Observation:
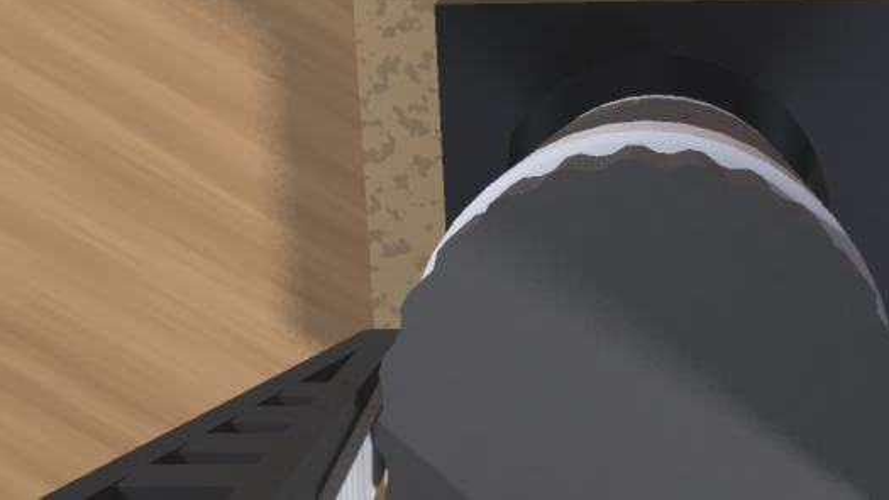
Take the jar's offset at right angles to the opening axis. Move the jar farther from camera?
No
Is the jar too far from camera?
Yes
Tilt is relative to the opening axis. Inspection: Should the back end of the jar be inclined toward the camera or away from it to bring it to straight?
The back end should be inclined 11° away from the camera.
